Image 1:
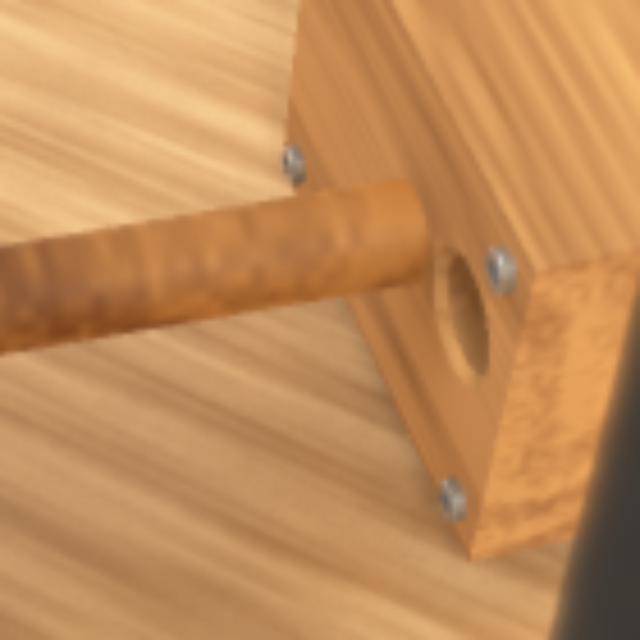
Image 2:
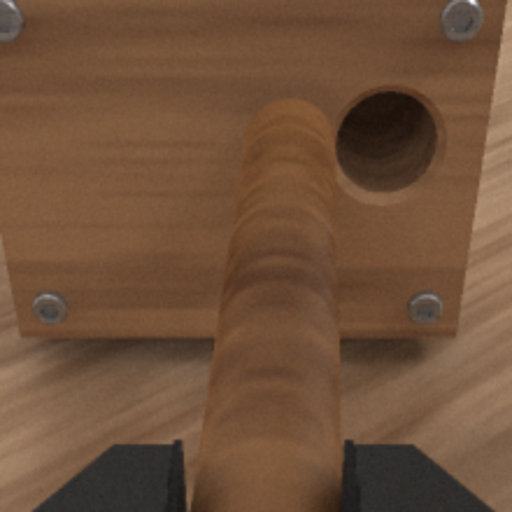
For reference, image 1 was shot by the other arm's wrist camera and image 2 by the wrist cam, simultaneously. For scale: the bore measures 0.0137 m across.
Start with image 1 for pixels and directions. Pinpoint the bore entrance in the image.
[460, 316]
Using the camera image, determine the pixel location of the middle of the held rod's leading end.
[409, 230]
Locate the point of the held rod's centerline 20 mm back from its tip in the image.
[240, 259]
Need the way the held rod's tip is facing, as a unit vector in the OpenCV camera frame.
[0.98, -0.18, 0.10]
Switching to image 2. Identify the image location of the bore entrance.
[386, 147]
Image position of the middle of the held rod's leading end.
[289, 145]
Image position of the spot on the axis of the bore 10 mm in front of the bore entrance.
[393, 180]
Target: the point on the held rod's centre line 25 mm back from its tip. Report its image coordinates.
[284, 230]
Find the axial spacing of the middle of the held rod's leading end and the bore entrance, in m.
0.001
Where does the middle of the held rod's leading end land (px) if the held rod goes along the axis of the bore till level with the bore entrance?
[289, 142]
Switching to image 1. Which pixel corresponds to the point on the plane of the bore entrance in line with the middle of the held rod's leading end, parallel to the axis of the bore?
[419, 228]
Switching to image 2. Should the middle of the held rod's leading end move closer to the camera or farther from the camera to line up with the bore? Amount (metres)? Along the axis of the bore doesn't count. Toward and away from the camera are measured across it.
0.003 m farther
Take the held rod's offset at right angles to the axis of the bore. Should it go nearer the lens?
No
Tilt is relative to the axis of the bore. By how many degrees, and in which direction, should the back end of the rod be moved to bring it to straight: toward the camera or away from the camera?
2°, away from the camera
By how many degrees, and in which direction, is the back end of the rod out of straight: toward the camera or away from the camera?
2°, toward the camera
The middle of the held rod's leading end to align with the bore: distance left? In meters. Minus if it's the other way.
-0.013
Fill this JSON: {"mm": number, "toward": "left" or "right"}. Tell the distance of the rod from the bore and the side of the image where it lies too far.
{"mm": 13, "toward": "left"}
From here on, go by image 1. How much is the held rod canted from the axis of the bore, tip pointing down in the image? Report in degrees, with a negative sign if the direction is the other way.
3
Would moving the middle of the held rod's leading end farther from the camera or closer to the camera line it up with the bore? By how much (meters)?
0.008 m closer
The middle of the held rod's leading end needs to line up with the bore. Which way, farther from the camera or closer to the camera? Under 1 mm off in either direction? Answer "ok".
closer
